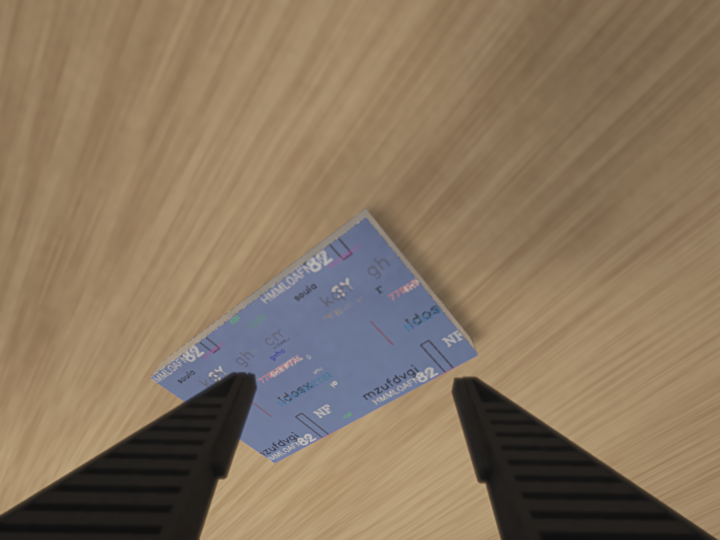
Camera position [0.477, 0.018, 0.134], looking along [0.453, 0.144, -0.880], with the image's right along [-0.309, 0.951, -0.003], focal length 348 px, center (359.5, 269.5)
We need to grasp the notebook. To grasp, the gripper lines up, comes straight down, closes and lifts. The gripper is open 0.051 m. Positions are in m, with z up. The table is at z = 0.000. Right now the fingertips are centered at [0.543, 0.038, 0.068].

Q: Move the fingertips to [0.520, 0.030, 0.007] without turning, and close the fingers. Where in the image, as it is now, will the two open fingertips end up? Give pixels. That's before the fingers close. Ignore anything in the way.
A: [289, 211] and [422, 214]

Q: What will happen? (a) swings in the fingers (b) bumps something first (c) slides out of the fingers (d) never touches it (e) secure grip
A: c

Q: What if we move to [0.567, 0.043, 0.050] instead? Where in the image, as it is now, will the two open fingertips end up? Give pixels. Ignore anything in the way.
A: [271, 391] and [421, 394]

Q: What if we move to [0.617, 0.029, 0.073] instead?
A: [188, 533] and [337, 535]
